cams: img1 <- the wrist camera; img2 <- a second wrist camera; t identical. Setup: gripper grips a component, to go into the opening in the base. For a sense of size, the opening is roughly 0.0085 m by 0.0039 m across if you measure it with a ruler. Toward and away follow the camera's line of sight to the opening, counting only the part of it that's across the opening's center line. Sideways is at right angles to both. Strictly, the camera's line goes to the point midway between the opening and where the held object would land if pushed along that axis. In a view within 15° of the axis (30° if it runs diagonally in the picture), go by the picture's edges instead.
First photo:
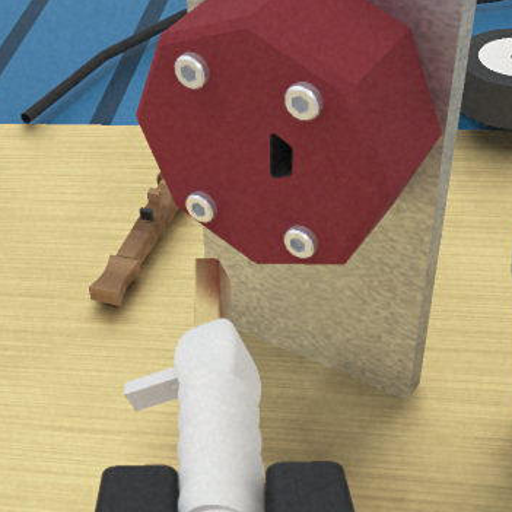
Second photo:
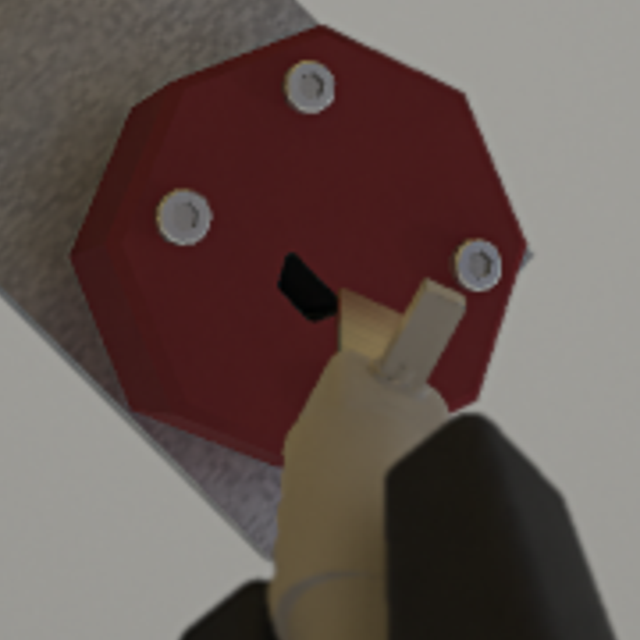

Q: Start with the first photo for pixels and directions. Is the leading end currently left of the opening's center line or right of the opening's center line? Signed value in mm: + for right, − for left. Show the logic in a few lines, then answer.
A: Leading end at x=214, y=274, opening at x=281, y=158
Gap along the axis ≈ 29.2 mm
Pushed straight in, it lands at x=311, y=169
Its miss has a component of 30.0 px right
Scale that way ≈ 6.11 px/mm
Offset = 30.0 / 6.11 = 4.9 mm
So: 4.9

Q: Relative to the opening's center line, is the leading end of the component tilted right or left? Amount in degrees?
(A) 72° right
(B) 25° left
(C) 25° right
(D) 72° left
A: B

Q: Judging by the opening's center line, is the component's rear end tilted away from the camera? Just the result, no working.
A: No

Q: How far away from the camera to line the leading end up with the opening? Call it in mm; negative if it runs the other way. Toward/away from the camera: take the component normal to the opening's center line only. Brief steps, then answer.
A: The first photo: leading end at x=214, y=274, opening at x=281, y=158
The second photo: leading end at x=371, y=318, opening at x=306, y=291
Let g be the gap along the axis, d the offset away from the first photo's camera, and s the offset to the right in the first photo
s ≈ 4.9 mm
In the first photo it looks 18.4 mm out along the axis: 0.7 g + 0.71 d - 0.02 s = 18.4
In the second photo it looks 3.2 mm across the axis (down is positive): -1.0 d + 0.07 s = 3.2
Solving: g = 29.3 mm, d = -2.9 mm
So: 2.9

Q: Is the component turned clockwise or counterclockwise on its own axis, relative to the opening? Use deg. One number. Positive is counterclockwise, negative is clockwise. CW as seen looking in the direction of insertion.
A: 22

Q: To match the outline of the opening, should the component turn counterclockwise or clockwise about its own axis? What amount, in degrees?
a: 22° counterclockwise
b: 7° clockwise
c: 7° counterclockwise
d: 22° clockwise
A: d
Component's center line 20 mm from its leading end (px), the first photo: x=217, y=369
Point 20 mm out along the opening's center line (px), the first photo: x=215, y=225
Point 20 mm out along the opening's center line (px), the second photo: x=375, y=281
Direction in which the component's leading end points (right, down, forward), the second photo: [0.00, -0.25, 0.97]
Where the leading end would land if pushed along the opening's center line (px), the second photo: x=270, y=327
